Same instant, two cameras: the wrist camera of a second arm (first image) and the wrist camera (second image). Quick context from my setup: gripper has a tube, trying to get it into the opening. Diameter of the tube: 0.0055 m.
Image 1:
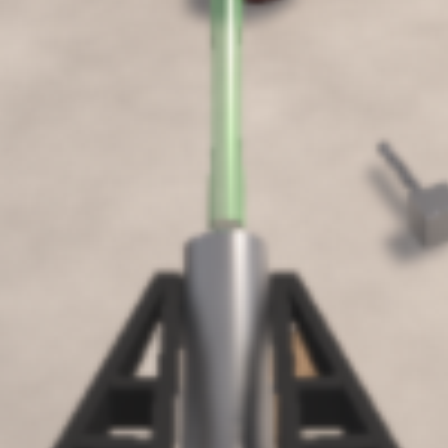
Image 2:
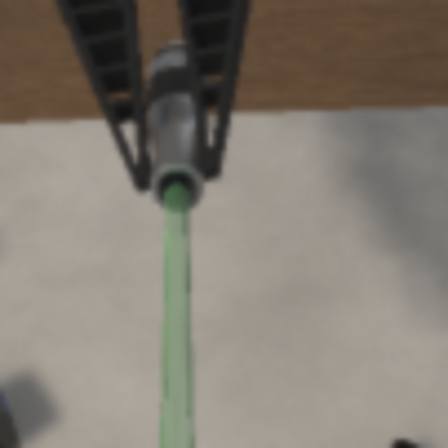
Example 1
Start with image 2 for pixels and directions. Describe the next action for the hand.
It's lined up and straight, so guide it straight in.
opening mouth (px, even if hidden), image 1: [226, 248]
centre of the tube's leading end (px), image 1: [226, 226]
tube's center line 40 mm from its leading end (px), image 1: [226, 28]
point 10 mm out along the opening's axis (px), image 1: [226, 193]
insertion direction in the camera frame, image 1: [0.00, 0.80, -0.60]
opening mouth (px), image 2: [177, 188]
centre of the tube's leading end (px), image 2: [177, 194]
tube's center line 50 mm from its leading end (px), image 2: [177, 283]
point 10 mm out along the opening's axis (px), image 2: [177, 203]
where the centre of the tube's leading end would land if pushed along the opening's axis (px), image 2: [177, 188]
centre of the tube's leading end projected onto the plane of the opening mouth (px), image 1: [226, 248]
